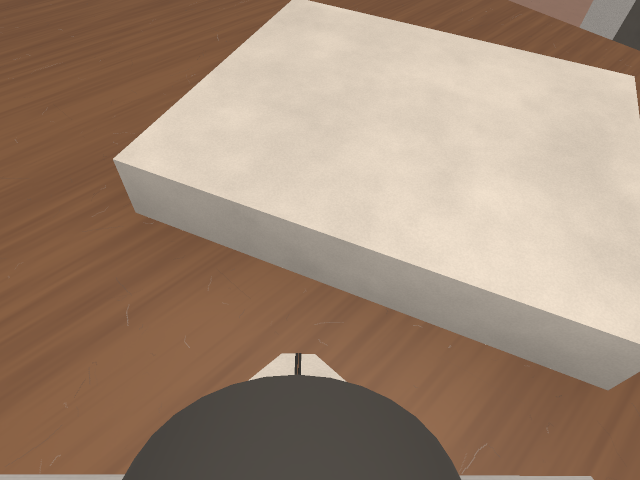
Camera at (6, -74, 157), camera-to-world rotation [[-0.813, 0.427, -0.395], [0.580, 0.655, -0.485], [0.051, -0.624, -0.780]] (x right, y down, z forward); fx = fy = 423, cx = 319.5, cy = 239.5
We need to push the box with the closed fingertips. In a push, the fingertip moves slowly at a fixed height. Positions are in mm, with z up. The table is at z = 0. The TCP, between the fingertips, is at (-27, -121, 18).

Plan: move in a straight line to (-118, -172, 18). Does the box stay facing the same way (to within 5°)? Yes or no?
Yes
